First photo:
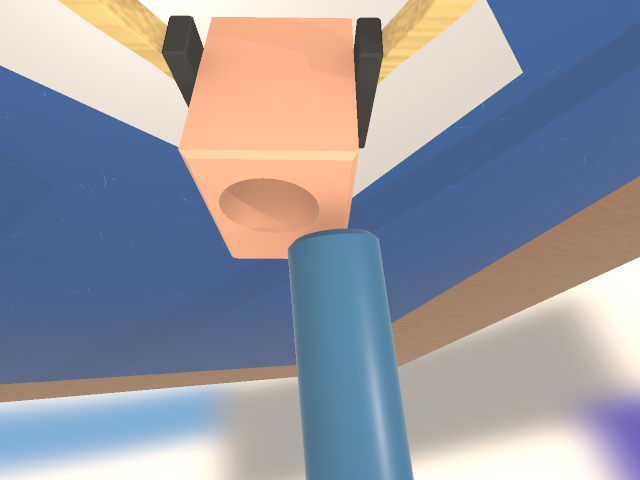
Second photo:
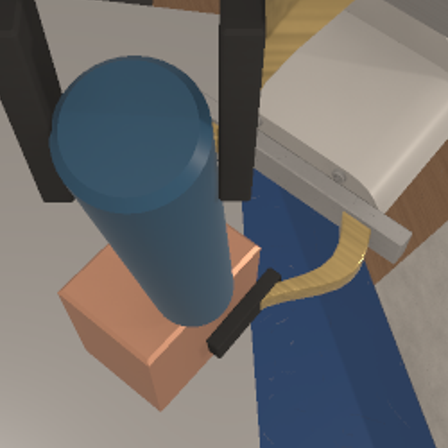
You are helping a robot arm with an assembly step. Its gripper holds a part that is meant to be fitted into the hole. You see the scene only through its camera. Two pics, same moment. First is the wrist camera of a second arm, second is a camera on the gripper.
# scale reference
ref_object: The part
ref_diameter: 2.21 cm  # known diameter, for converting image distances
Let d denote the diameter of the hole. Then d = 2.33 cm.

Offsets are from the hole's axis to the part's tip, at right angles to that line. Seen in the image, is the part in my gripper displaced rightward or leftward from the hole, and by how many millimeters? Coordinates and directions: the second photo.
Rightward, 6.0 mm
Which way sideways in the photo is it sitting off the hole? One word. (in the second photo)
right
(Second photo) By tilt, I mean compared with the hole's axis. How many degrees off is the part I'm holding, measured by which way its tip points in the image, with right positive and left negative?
5°
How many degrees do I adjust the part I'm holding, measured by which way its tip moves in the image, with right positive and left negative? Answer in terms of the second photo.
-5°
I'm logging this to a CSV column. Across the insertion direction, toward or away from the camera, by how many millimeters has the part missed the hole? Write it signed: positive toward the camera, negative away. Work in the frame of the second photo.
14.8
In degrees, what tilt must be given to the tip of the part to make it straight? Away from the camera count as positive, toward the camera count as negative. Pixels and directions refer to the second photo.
-14°
